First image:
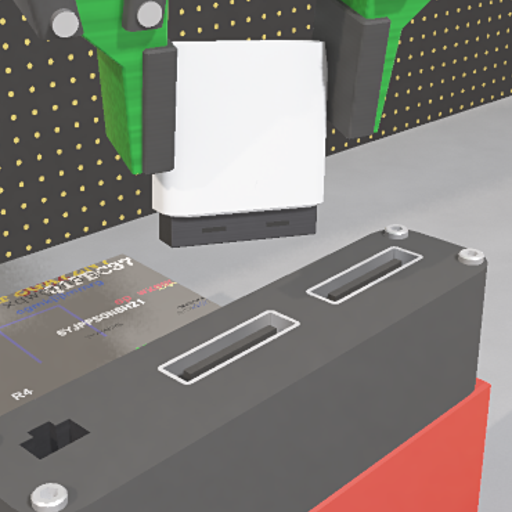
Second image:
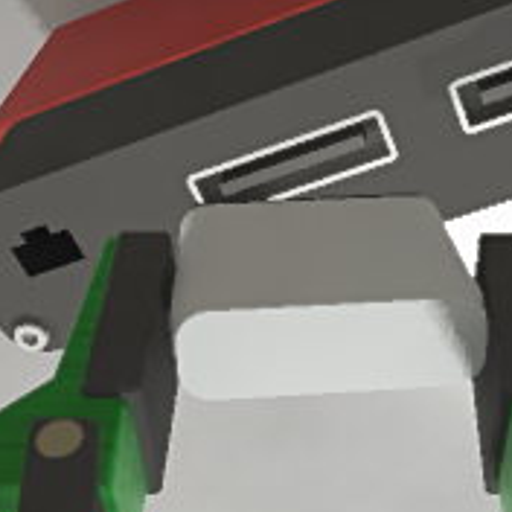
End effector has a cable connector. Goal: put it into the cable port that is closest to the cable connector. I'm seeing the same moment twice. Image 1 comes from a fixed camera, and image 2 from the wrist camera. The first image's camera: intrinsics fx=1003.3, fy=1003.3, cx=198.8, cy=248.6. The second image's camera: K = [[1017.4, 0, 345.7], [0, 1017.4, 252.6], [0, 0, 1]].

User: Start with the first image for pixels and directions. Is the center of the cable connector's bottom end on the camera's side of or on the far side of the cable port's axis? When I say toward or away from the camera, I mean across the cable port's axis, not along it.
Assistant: Far side
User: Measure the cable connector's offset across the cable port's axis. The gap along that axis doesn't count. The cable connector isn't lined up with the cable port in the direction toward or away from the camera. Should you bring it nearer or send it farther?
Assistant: Nearer
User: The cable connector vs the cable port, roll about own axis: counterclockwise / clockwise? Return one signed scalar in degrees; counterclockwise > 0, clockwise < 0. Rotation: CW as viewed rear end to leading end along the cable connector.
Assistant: -21
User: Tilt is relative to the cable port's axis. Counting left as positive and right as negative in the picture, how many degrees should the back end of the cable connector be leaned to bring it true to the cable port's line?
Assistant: 2°
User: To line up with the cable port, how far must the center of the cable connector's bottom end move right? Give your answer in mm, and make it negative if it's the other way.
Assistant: -2
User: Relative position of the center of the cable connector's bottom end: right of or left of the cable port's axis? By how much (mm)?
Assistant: 2 mm right
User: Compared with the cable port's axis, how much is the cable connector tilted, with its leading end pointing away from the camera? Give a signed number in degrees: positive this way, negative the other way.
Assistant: -10
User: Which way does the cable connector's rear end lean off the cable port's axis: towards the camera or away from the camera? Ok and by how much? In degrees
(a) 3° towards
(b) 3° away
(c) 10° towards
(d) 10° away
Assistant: d
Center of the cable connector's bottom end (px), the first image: [238, 237]
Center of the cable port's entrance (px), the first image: [231, 345]
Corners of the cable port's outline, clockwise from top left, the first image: [161, 368], [270, 312], [296, 323], [187, 382]
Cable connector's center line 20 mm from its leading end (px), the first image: [240, 144]
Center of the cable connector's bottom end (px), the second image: [308, 220]
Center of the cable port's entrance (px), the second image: [291, 168]
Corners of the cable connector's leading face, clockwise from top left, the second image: [194, 201], [419, 192], [418, 239], [197, 249]
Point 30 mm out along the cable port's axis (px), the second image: [282, 260]
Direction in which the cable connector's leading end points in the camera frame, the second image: [-0.11, -0.39, 0.92]
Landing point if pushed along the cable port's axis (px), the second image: [312, 150]
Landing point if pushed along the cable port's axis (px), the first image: [240, 334]
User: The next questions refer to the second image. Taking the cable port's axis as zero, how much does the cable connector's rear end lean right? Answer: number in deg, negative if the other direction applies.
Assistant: +5
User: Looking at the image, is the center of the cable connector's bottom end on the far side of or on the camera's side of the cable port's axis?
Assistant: Camera's side
